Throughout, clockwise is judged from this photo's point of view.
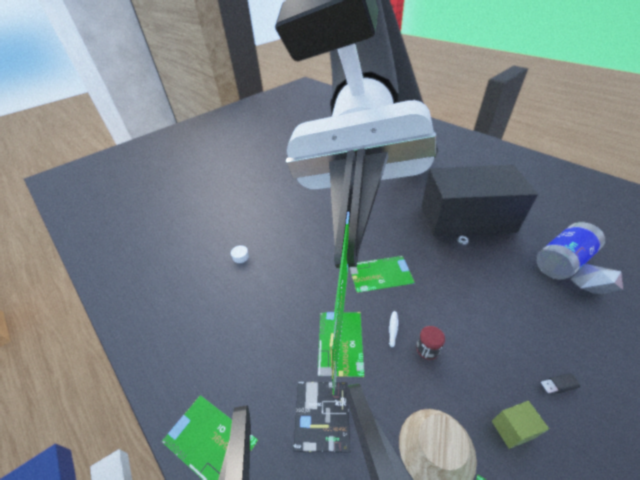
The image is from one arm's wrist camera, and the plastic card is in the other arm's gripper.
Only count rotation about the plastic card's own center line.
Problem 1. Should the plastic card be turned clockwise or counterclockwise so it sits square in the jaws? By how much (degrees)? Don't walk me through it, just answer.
13 degrees counterclockwise
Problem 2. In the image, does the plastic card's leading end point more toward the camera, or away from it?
Toward
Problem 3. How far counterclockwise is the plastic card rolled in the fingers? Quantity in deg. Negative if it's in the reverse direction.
-13
